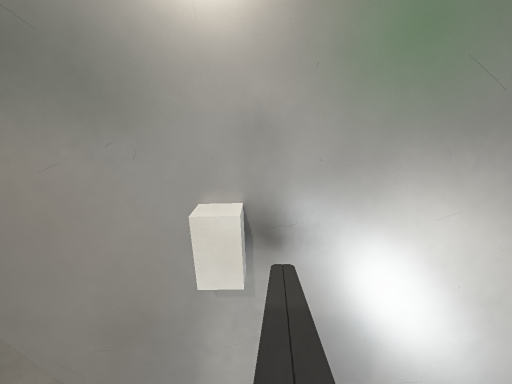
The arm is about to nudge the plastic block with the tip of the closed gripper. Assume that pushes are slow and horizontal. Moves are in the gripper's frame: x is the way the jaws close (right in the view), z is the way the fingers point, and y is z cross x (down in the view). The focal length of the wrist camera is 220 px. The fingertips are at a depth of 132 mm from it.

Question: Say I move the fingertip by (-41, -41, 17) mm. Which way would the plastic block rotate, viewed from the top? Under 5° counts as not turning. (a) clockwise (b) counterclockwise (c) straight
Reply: b

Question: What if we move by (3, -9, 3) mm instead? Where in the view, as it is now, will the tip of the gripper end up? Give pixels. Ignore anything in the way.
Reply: (288, 254)

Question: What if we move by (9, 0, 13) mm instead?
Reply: (294, 250)

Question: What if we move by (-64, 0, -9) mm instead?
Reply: (170, 281)
